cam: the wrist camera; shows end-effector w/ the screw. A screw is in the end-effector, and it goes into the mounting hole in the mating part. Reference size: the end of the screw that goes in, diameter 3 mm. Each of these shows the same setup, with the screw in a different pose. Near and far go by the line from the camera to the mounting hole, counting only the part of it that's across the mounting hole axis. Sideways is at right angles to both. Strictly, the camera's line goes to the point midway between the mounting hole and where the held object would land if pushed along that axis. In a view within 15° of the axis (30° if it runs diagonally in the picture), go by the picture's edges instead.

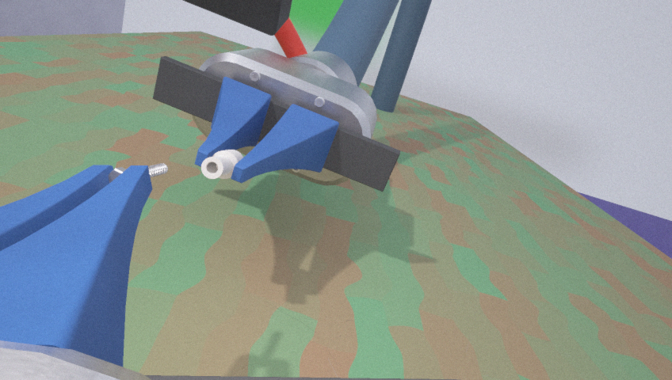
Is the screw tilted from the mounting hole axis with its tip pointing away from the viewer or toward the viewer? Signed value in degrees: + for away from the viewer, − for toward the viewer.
-11
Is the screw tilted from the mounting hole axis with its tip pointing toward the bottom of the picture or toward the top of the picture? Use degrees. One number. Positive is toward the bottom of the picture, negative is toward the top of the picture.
-1
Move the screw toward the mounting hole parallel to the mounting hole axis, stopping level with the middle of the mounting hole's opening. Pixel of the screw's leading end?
(194, 162)

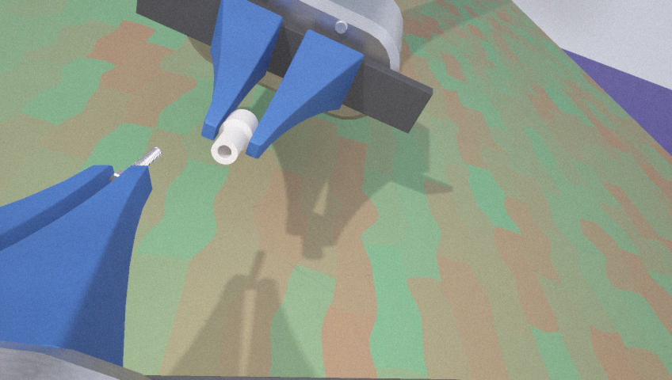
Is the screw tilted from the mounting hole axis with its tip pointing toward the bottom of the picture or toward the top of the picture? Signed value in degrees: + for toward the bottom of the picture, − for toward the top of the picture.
-3
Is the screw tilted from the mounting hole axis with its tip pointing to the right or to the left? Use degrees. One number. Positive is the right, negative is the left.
+7
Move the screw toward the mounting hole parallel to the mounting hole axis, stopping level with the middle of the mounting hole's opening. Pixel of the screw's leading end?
(160, 148)

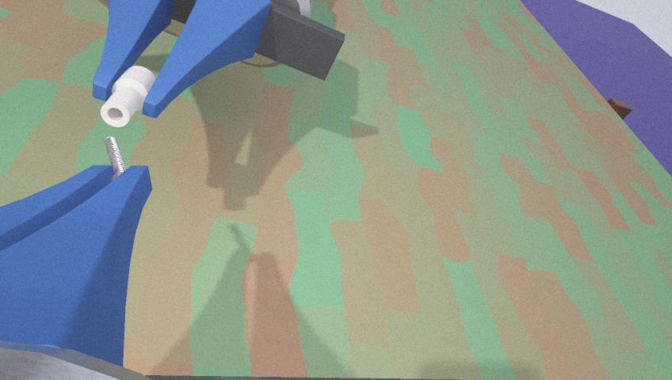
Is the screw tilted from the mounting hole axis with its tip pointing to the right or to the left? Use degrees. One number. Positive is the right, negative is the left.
-25
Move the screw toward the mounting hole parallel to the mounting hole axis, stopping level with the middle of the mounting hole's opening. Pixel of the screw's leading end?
(119, 127)

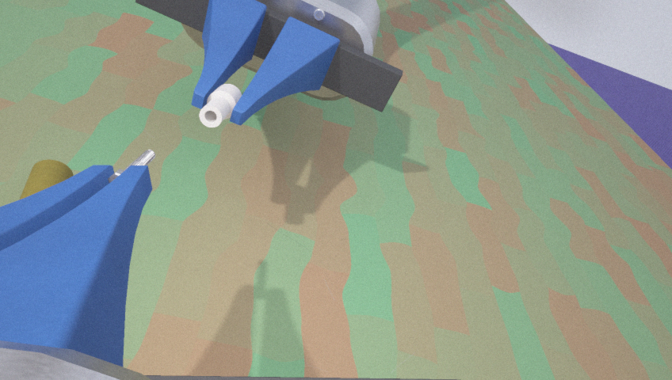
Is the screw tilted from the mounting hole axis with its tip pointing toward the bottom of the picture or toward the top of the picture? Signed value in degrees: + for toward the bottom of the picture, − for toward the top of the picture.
0
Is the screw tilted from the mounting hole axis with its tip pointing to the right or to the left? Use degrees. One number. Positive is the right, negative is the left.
0
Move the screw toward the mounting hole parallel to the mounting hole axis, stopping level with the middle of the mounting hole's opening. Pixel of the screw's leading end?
(181, 125)

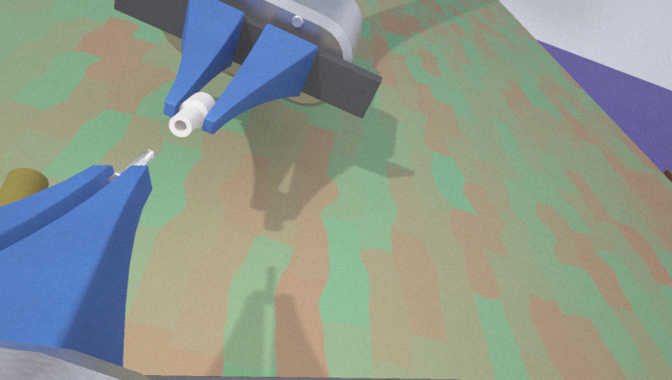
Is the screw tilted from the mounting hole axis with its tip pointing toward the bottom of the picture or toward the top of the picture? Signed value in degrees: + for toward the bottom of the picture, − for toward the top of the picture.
0
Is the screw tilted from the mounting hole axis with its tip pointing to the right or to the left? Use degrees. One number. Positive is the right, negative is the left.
0
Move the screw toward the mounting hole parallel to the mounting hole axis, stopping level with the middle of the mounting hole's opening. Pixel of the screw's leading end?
(180, 126)

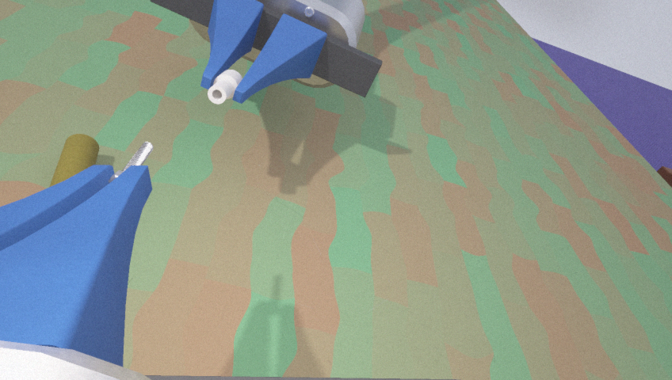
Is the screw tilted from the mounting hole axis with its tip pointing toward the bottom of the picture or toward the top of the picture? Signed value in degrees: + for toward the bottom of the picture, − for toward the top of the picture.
-9
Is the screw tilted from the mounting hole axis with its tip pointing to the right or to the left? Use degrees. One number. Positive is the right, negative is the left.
0
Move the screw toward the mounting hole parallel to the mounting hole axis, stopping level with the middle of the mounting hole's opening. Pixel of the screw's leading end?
(209, 93)

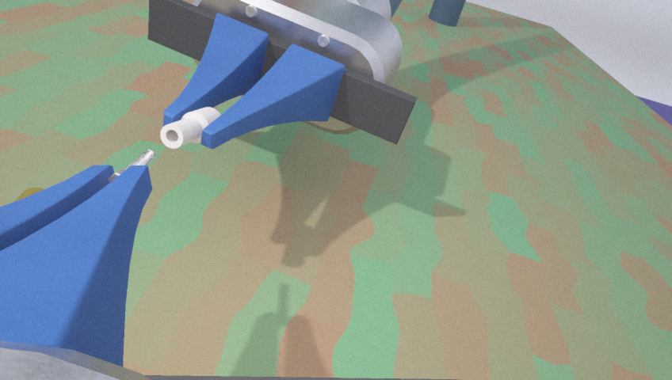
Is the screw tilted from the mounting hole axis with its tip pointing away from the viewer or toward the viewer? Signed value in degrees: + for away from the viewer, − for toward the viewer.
+6
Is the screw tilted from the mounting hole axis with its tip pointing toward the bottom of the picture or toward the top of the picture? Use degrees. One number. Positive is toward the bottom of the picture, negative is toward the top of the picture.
-10
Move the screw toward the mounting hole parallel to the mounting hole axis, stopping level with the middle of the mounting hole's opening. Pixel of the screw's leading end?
(172, 145)

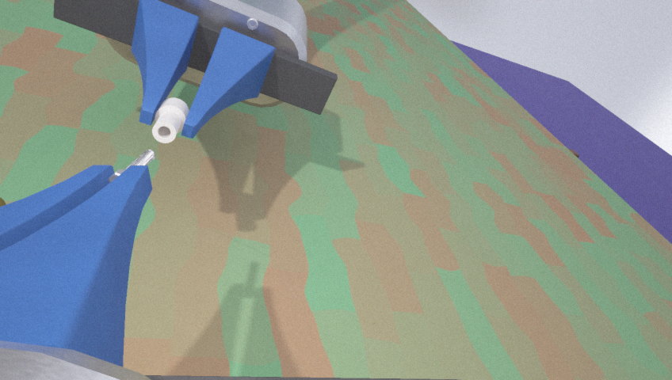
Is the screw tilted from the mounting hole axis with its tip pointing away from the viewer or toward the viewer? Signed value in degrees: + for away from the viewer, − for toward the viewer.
-7
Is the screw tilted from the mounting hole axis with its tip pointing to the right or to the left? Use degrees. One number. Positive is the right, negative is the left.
+10
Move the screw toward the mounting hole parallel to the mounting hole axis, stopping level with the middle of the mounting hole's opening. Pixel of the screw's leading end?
(163, 128)
